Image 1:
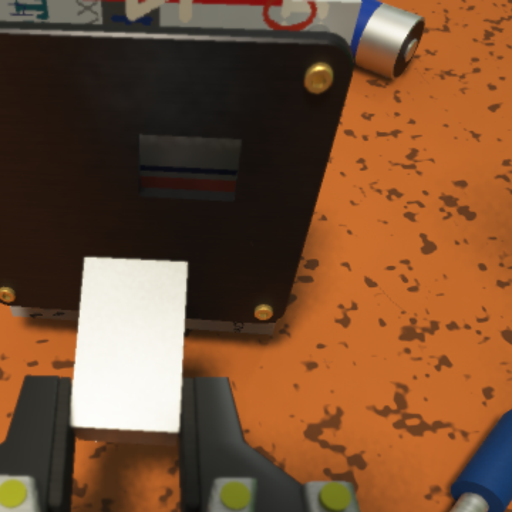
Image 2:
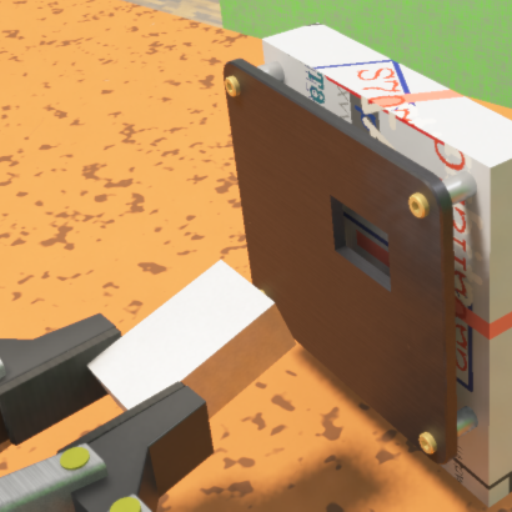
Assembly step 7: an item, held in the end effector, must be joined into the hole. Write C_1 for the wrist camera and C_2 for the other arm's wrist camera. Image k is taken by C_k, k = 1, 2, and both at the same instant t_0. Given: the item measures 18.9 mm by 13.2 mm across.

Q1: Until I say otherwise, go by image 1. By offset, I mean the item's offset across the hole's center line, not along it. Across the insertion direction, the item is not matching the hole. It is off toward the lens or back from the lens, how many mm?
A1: Back from the lens, 10.1 mm.

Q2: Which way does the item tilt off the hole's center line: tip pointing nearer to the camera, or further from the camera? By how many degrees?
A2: 17° nearer

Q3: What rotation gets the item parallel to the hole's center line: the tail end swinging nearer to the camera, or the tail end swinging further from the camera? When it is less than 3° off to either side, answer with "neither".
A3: nearer

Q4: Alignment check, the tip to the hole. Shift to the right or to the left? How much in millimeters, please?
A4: 7.1 mm right

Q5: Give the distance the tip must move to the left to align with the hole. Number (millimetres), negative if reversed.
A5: -7.1

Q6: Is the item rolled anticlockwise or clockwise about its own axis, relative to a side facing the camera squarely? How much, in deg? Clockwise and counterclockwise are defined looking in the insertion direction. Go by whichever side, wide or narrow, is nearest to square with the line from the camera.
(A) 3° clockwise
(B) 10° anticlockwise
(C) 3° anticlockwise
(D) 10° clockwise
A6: C
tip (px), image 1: (136, 276)
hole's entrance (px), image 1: (187, 169)
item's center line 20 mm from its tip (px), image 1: (129, 374)
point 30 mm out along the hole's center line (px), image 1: (175, 284)
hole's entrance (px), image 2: (360, 242)
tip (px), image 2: (258, 301)
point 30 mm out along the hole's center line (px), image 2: (227, 303)
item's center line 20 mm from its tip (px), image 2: (177, 368)
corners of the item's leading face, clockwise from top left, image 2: (220, 259), (274, 302), (296, 344), (243, 300)
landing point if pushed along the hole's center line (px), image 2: (340, 263)
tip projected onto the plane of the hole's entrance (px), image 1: (147, 206)

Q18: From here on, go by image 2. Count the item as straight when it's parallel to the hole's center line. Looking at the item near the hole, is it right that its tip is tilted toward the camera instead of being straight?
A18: Yes

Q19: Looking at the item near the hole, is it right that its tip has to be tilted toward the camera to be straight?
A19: No

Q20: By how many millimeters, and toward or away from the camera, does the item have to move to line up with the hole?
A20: 12.1 mm toward the camera.
